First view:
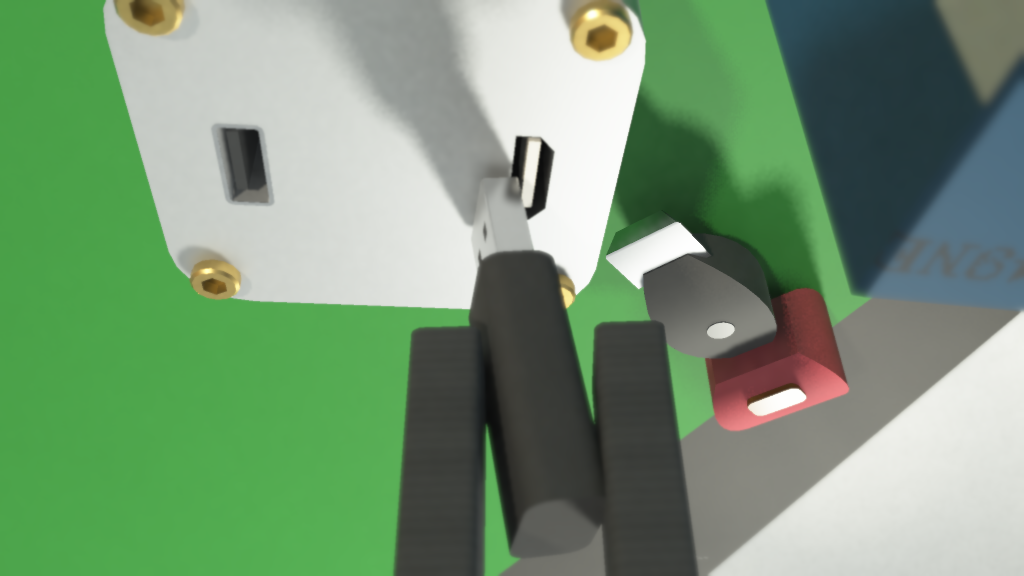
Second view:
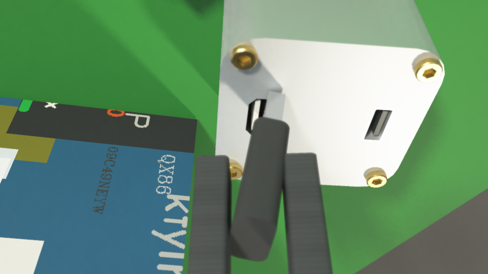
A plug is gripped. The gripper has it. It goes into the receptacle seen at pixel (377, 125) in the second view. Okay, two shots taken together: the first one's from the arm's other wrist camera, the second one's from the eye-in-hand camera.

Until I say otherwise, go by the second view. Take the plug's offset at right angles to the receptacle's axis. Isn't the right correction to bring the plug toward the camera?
No

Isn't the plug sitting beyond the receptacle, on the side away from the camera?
No

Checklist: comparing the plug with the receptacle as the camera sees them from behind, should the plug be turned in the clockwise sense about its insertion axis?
No

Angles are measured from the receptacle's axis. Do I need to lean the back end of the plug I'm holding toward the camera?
No.

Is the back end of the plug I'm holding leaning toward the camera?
Yes.

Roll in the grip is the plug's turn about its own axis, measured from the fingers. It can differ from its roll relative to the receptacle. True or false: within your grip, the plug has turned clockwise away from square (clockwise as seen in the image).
True

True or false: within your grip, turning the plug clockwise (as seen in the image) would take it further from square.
True

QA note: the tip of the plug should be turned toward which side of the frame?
Left

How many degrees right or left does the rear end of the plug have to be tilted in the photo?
8° right.

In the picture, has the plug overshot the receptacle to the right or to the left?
It has overshot to the left.

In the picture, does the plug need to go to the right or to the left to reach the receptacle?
It needs to go to the right.
